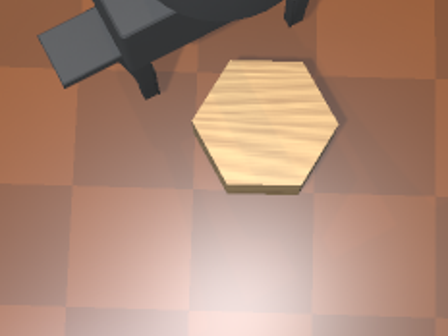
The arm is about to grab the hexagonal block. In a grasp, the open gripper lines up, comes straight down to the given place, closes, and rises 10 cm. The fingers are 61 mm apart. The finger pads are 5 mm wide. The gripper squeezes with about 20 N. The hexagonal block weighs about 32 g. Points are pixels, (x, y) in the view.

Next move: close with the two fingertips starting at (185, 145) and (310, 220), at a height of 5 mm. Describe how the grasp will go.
It slips out as the fingers close.
